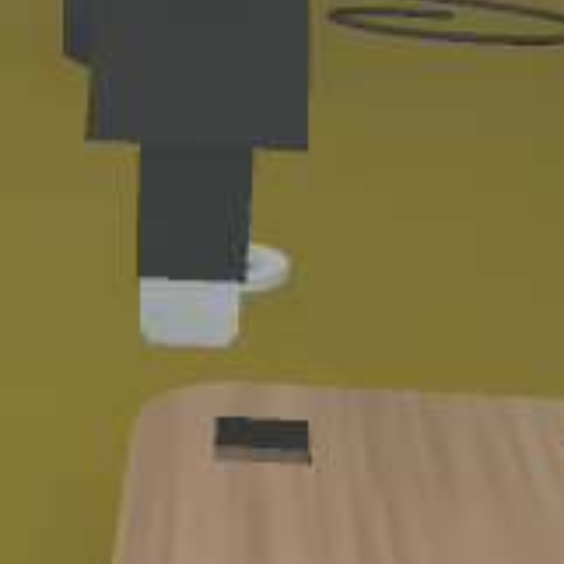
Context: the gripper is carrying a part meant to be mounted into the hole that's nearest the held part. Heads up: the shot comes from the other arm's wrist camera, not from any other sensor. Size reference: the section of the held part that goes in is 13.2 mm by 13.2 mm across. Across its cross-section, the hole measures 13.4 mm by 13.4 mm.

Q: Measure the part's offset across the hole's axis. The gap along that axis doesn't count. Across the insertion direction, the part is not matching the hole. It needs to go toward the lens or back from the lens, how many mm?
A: Toward the lens, 4 mm.

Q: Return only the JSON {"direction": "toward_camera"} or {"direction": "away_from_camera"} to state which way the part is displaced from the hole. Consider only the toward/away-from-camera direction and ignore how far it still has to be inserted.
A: {"direction": "away_from_camera"}
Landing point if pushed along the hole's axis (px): (184, 422)

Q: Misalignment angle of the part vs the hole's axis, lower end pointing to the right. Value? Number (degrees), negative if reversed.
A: 0
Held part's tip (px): (188, 330)
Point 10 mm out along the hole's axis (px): (266, 375)
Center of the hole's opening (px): (262, 439)

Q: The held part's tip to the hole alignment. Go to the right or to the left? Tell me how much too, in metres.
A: Right, 0.011 m
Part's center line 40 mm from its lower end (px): (202, 41)
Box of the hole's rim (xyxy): [213, 415, 311, 465]

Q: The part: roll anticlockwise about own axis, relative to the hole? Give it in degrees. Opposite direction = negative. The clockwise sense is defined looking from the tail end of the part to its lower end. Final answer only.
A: 1
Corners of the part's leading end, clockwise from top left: (153, 314), (225, 317), (225, 347), (150, 343)
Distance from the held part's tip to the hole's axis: 0.012 m
